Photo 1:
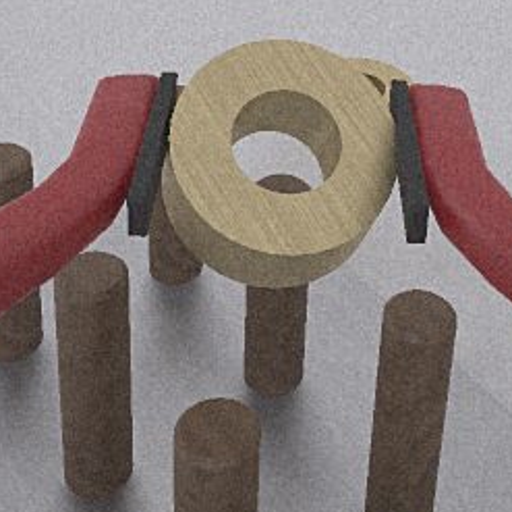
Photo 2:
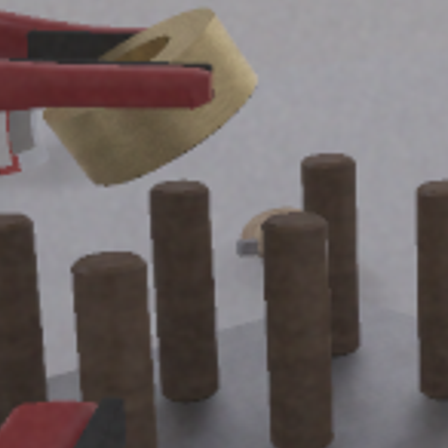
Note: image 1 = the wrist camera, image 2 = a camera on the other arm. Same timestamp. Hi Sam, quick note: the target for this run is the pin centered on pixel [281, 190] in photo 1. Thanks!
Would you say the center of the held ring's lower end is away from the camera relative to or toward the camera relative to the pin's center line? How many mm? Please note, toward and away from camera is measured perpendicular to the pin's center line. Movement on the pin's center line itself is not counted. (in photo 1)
Toward, 15.4 mm

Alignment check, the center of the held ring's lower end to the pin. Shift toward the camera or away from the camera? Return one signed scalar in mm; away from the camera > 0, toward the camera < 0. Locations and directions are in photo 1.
15.4

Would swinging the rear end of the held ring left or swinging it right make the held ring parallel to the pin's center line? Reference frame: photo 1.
Left

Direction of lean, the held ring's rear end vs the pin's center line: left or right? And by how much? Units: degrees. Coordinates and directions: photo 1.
Right, 8.4°

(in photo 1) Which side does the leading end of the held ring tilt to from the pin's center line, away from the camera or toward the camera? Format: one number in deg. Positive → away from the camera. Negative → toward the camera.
30.2

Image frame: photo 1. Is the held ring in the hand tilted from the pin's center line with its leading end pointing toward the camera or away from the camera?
Away

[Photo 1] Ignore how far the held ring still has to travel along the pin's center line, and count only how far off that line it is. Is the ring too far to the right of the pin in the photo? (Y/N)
N

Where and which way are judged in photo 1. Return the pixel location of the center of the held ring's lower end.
(271, 179)

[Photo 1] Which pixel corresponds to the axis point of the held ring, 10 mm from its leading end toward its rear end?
(285, 143)

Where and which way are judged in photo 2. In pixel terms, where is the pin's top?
(294, 218)

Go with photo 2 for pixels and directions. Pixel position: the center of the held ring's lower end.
(175, 128)

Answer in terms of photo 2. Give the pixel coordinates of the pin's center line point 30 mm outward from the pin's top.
(285, 3)

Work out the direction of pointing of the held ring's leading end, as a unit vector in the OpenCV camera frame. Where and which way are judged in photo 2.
[0.45, 0.78, 0.44]

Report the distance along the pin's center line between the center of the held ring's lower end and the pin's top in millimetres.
13.0 mm

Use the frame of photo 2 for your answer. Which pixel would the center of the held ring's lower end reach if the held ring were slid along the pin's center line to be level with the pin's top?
(180, 220)

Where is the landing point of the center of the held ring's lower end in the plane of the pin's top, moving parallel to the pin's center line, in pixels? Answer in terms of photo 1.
(268, 265)
